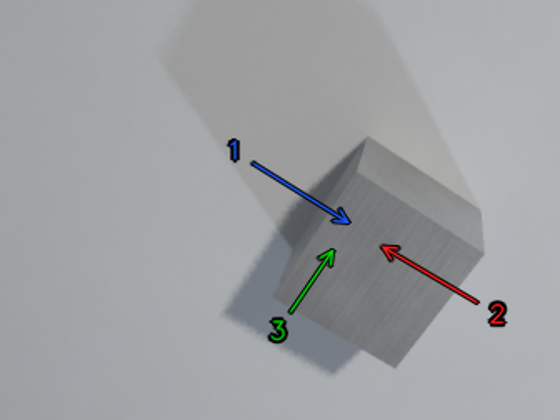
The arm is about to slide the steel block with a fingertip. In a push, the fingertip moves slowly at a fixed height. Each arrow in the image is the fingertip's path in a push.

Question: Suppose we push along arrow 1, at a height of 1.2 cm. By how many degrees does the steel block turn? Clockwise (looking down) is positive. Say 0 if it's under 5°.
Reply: 0
